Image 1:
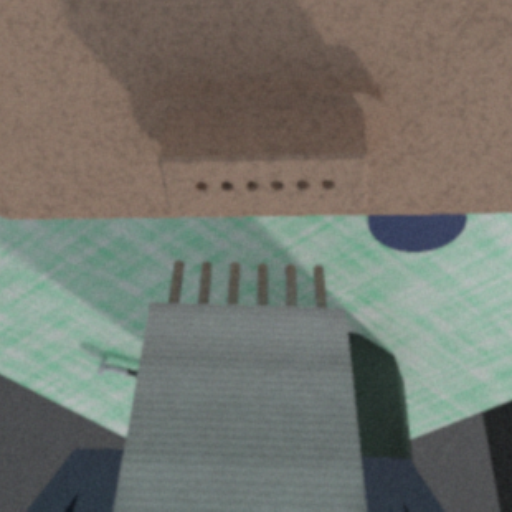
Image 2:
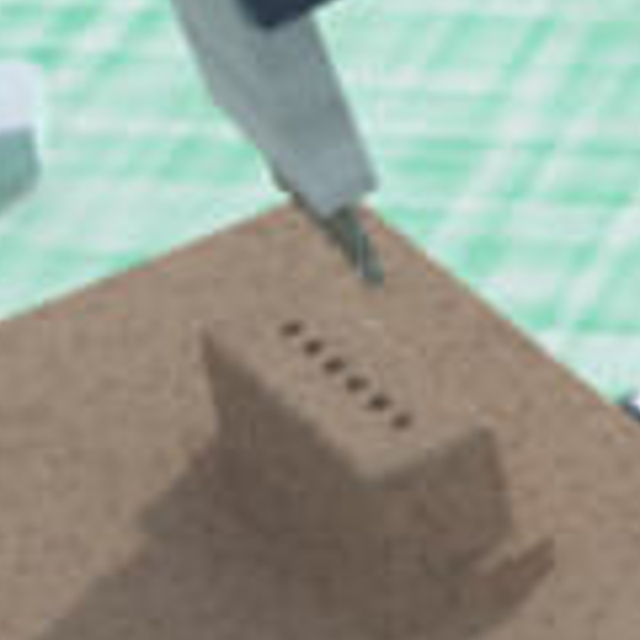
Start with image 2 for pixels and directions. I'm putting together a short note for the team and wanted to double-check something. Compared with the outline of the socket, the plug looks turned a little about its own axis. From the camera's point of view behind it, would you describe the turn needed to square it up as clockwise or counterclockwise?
Counterclockwise

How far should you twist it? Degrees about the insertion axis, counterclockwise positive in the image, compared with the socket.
+6

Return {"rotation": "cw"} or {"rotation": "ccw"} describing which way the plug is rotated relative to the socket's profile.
{"rotation": "cw"}

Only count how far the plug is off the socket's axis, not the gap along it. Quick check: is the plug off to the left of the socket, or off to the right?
It's off to the right.

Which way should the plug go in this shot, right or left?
It should go left.

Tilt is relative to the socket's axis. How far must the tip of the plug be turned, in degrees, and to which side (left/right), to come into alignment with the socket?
9 degrees, left

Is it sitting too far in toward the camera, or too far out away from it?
Too far in toward the camera
